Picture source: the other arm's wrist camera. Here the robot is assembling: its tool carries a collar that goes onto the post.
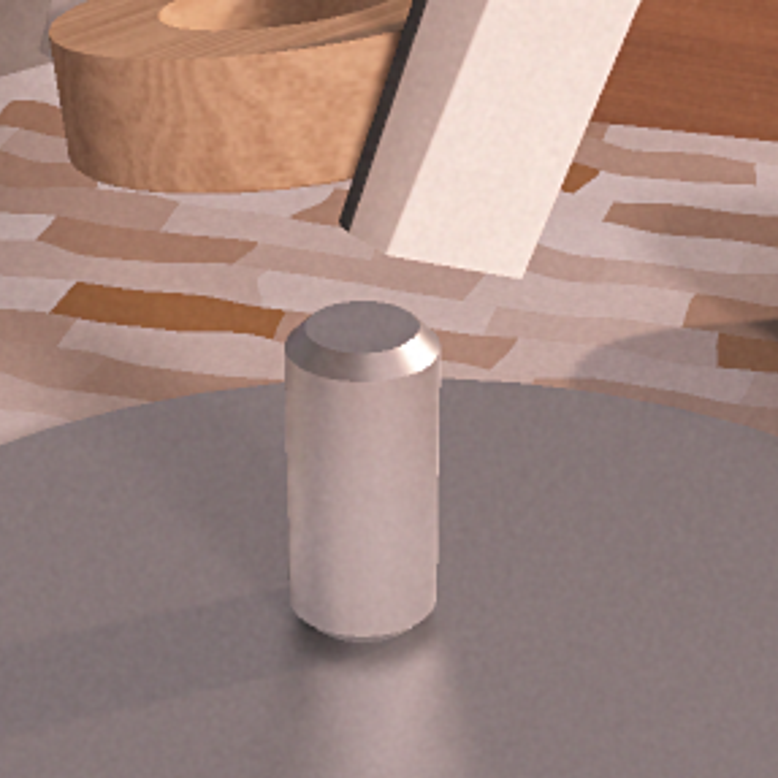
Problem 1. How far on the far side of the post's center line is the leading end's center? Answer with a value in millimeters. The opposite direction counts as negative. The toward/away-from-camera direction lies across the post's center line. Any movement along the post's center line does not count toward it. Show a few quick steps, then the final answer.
Leading end at (298, 127), post at (362, 326)
Gap along the axis ≈ 22.2 mm
Pushed straight on, it lands at (302, 347)
Its miss has a component of 20.5 px towards the camera
Scale that way ≈ 4.78 px/mm
Offset = 20.5 / 4.78 = 4.3 mm
Answer: -4.3
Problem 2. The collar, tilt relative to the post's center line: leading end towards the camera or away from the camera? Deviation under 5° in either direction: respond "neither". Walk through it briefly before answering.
Leading end at (298, 127)
10 mm back along its center line: (284, 16)
If it were straight, that would be at (296, 20)
The difference has a component of 6.2 px away from the camera
At about 4.1 px/mm, that's 6.2 / 4.1 = 1.5 mm
Its top leans asin(1.5 / 10) = 9° that way, so its leading end points towards the camera
Answer: towards
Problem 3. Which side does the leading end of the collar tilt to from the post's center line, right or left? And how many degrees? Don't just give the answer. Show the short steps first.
Leading end at (298, 127)
10 mm back along its center line: (284, 16)
If it were straight, that would be at (296, 20)
The difference has a component of 12.4 px left
At about 11.26 px/mm, that's 12.4 / 11.26 = 1.1 mm
Its top leans asin(1.1 / 10) = 6° that way, so its leading end points right
Answer: right, 6°
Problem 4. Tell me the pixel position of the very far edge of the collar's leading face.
(303, 74)
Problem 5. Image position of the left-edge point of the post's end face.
(304, 327)
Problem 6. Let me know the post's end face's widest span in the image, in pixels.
115 px
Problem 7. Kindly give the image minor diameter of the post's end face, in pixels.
52 px
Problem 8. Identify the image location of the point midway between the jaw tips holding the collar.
(267, 159)
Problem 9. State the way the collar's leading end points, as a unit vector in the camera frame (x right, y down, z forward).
[0.12, 0.89, 0.44]
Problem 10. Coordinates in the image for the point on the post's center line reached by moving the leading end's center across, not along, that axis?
(361, 108)
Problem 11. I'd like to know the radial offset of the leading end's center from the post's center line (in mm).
7.2 mm
